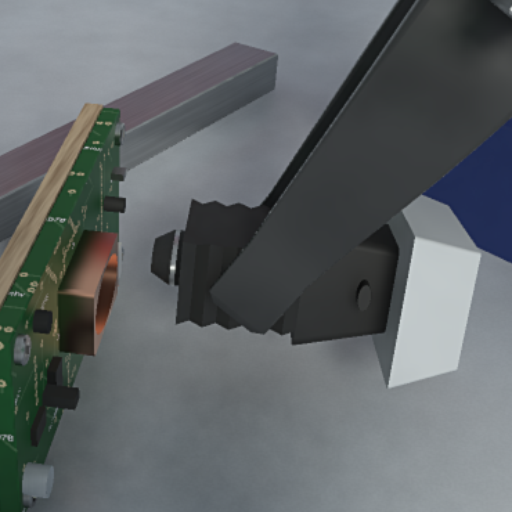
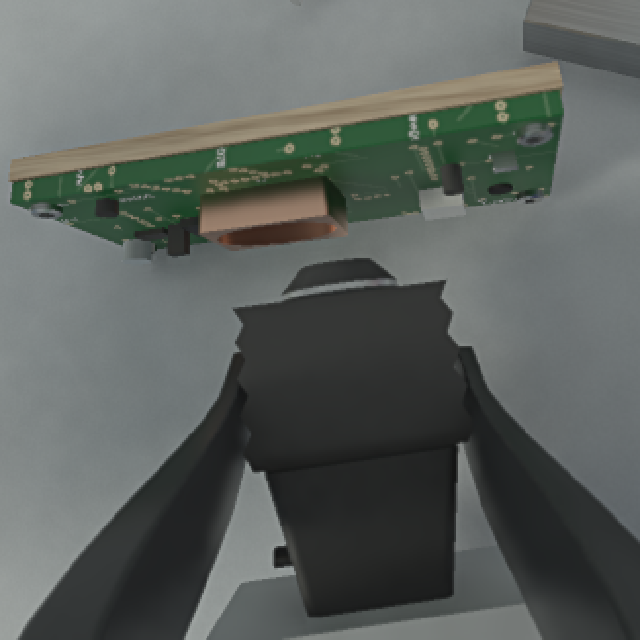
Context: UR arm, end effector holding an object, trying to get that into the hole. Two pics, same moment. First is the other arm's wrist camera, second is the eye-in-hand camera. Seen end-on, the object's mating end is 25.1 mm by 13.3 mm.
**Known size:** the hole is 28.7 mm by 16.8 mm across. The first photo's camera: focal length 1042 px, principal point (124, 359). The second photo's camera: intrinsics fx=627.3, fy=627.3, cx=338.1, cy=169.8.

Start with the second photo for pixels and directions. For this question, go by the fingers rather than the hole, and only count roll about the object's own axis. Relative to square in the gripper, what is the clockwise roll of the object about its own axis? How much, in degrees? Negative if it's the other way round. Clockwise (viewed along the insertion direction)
0

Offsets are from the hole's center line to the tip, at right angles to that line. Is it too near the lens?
Yes

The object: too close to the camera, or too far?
Too close

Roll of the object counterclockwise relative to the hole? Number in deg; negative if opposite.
-14

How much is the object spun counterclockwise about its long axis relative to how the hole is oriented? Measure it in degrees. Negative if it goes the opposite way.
-14

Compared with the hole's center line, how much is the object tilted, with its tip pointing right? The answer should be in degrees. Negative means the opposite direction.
-4

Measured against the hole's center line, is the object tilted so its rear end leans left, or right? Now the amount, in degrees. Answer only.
4 degrees right
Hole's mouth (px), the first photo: (106, 293)
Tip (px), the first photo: (153, 255)
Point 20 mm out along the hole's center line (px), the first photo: (183, 302)
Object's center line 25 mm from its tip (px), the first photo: (247, 264)
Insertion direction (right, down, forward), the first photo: [-0.98, -0.12, 0.14]
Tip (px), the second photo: (336, 264)
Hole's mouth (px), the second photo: (276, 234)
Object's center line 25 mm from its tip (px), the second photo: (351, 384)
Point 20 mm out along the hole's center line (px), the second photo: (278, 321)
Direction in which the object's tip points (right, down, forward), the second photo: [-0.13, -0.93, 0.34]
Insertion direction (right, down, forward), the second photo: [-0.06, -0.93, 0.35]
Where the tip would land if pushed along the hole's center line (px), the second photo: (333, 222)
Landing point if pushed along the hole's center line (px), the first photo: (117, 251)
